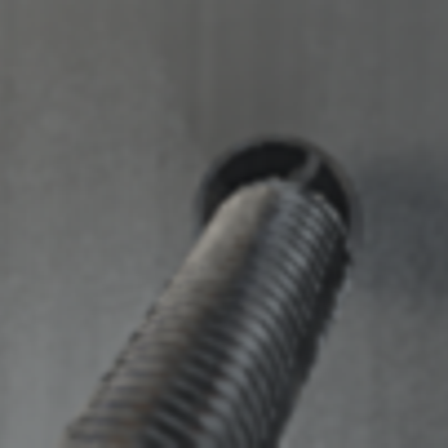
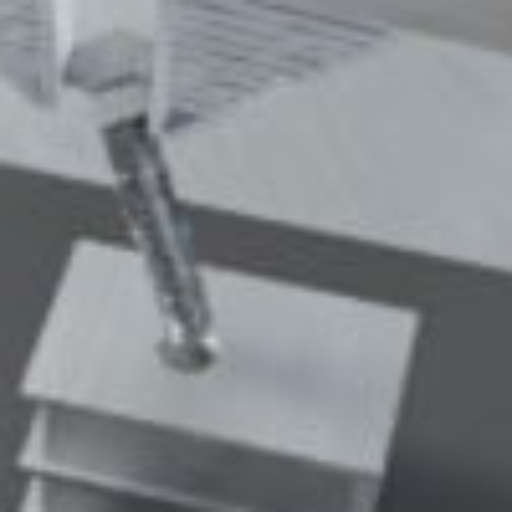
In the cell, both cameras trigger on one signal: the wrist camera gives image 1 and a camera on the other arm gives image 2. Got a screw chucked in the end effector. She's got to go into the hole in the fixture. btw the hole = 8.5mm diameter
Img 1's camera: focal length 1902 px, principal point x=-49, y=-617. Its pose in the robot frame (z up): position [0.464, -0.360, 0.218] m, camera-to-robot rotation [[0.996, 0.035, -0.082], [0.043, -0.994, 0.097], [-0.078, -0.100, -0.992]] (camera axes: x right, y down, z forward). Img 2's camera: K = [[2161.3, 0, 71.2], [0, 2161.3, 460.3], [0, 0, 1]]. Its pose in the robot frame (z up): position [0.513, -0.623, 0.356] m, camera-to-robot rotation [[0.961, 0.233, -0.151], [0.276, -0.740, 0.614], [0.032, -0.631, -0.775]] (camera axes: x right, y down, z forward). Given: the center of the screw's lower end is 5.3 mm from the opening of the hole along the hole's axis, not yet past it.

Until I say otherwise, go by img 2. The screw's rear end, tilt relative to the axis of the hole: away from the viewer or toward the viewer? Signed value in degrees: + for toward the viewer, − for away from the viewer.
-1
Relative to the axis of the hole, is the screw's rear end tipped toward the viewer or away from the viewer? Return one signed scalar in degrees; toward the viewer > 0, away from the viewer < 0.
-1
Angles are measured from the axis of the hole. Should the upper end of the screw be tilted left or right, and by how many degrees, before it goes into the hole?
Right, 17 degrees
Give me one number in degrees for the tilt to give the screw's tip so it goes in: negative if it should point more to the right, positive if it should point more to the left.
+17°
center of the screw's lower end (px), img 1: x=283, y=251
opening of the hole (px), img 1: x=277, y=221
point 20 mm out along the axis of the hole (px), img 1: x=316, y=364
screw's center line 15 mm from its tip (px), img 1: x=220, y=361
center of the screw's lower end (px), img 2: x=189, y=327
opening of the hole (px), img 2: x=187, y=351
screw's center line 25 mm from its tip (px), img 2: x=153, y=209
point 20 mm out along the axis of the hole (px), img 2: x=197, y=261
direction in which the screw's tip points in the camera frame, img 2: [0.25, 0.65, 0.72]
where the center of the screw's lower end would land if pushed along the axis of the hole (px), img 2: x=187, y=350
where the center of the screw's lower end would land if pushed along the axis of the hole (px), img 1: x=274, y=218
